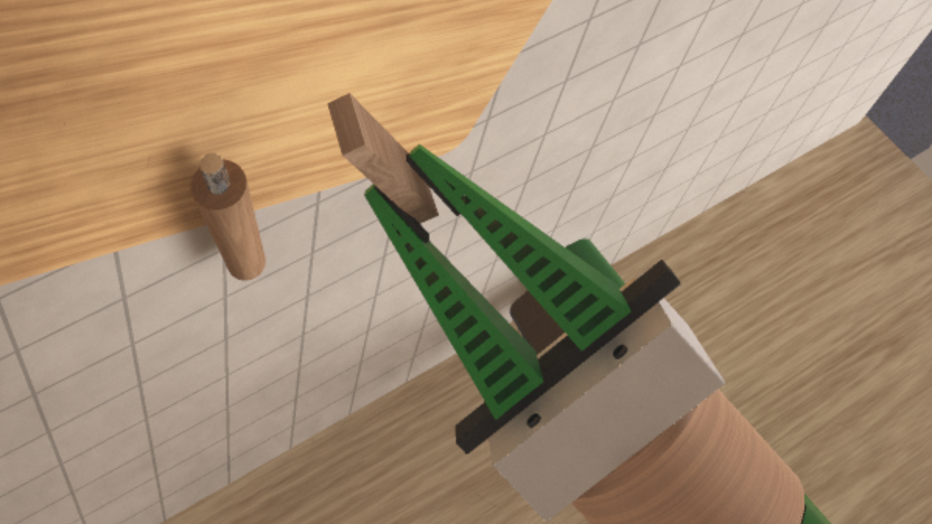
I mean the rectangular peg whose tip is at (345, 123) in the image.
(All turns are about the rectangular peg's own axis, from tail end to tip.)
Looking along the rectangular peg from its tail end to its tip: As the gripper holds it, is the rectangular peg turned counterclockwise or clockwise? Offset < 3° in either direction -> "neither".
Counterclockwise
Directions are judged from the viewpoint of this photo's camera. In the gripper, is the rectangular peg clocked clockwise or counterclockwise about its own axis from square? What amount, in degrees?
Clockwise, 15.7°
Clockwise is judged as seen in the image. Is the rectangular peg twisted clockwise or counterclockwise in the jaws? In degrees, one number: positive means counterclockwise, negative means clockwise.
-15.7
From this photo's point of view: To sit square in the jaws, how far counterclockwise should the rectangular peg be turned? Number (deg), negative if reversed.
+15.7
